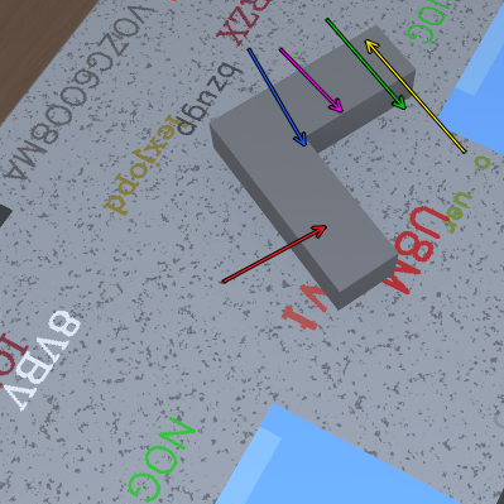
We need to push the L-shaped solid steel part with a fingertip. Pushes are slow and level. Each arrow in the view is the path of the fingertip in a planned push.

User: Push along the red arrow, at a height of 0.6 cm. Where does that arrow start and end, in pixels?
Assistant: From (223, 281) to (324, 227)

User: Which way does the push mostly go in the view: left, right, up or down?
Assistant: right

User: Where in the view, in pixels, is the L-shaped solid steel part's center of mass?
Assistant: (316, 156)

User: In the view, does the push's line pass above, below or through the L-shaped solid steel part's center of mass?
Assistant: Below it

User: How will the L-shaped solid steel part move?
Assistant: It slides, and turns counterclockwise by about 20° (seen from above).
